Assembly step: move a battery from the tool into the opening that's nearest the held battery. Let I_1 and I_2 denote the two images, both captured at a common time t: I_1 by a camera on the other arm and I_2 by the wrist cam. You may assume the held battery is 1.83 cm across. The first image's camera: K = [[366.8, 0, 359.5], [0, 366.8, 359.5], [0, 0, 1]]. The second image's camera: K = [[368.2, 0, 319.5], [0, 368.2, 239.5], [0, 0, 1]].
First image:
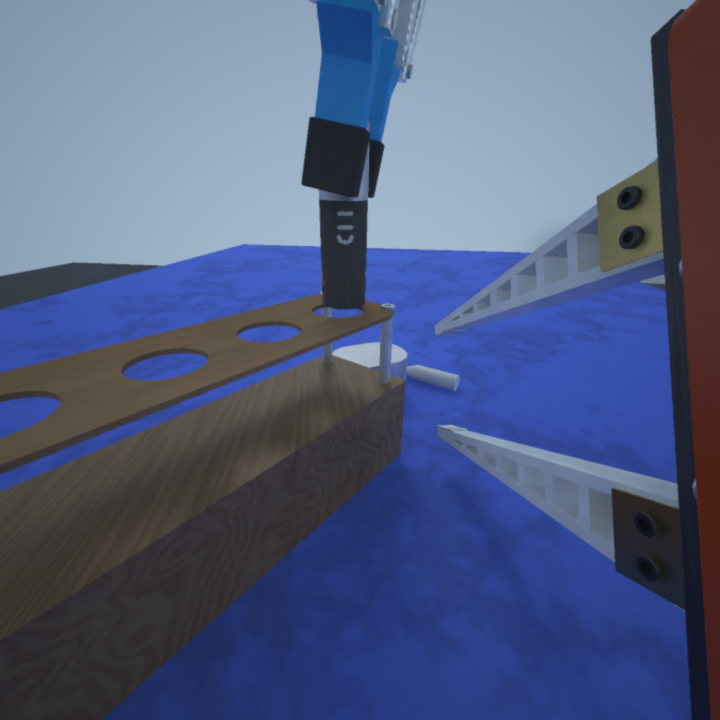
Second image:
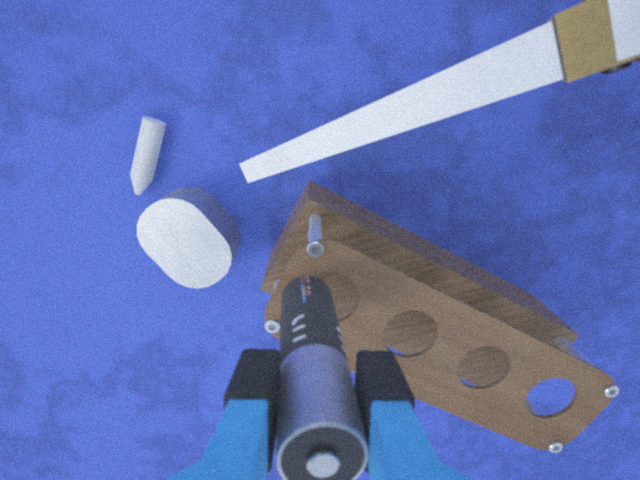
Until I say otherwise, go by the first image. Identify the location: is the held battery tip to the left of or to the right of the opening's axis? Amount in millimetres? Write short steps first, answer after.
Tip at (343, 302), opening at (338, 309)
Gap along the axis ≈ 0.7 mm
Pushed straight in, it lands at (343, 304)
Its miss has a component of 5.9 px to the right
Scale that way ≈ 2.42 px/mm
Offset = 5.9 / 2.42 = 2.4 mm
Answer: 2.4 mm right
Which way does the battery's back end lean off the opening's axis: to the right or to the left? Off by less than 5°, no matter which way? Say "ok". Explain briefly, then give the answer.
Tip at (343, 302)
30 mm back along its center line: (343, 228)
If it were straight, that would be at (343, 227)
The difference has a component of 0.0 px to the left
At about 2.58 px/mm, that's 0.0 / 2.58 = 0.0 mm
Its back end leans asin(0.0 / 30) = 0° that way
Answer: ok
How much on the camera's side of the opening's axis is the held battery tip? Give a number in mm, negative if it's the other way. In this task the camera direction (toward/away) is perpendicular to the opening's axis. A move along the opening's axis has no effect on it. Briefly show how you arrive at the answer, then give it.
The first image: tip at (343, 302), opening at (338, 309)
The second image: tip at (306, 298), opening at (330, 298)
Let g be the gap along the axis, d the offset away from the first image's camera, and s the offset to the right in the first image
s ≈ 2.5 mm
In the first image it looks 2.9 mm out along the axis: 0.96 g + 0.27 d = 2.9
In the second image it looks -8.4 mm across the axis (right is positive): -0.99 d - 0.16 s = -8.4
Solving: g = 0.7 mm, d = 8.1 mm
Answer: -8.1
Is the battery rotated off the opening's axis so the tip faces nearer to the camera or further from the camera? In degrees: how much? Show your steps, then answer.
If it were straight, the battery would be seen about 75° from end-on
It's seen about 71° from end-on
Its back end leans 75 - 71 = 4° nearer to the camera, so its tip points further from the camera
Answer: 4° further
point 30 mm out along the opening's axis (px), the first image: (337, 231)
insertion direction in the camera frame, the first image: [-0.01, 0.92, 0.40]
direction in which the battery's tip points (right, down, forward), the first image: [-0.02, 0.89, 0.46]
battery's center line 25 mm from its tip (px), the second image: (310, 339)
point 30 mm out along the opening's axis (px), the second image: (334, 350)
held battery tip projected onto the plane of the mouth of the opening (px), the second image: (306, 297)
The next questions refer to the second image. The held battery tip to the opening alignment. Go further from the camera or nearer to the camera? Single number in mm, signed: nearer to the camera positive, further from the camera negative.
-0.6
